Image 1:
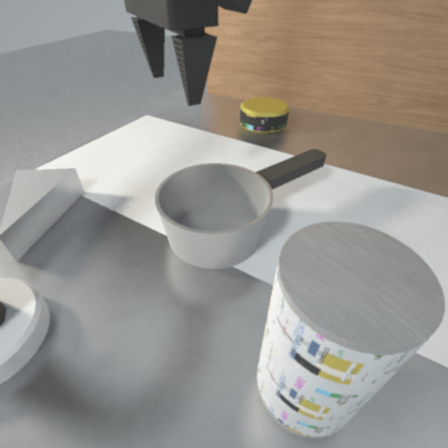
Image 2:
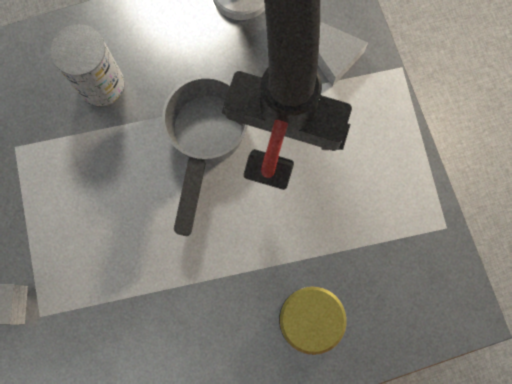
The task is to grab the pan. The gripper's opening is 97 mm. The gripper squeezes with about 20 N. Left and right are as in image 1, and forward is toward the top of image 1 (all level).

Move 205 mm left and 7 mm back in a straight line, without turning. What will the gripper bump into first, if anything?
Nothing
